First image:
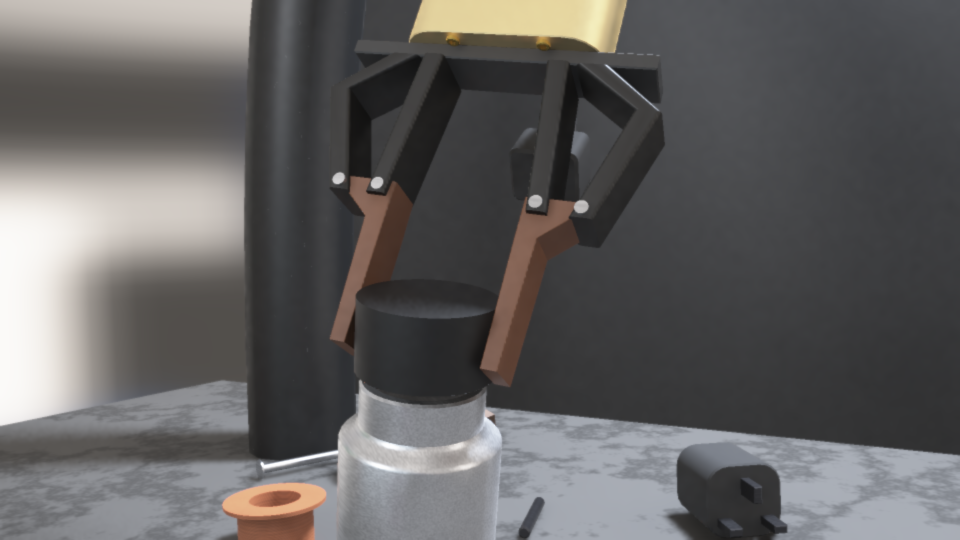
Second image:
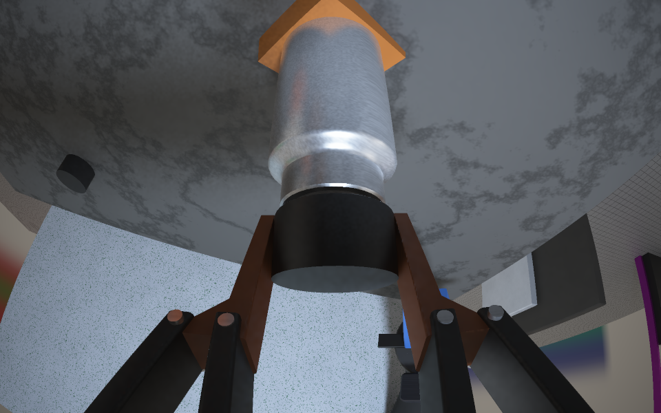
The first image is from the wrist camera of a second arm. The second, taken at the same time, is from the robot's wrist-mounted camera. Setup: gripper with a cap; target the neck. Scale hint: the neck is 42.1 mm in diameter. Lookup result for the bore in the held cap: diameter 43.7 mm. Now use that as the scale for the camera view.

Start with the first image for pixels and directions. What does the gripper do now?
It's lined up and straight, so slide it straight on.
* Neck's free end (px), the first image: (423, 380)
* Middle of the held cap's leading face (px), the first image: (425, 369)
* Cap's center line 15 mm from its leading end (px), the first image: (427, 326)
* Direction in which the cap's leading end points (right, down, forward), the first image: [-0.06, 0.97, 0.23]
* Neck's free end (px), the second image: (332, 210)
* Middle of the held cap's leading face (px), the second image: (334, 219)
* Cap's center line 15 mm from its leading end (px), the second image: (334, 256)
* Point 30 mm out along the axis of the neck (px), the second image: (333, 285)
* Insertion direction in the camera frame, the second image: [0.00, -0.91, 0.42]
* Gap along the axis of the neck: 4 mm
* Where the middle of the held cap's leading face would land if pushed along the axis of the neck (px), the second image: (334, 210)
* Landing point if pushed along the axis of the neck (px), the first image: (425, 381)
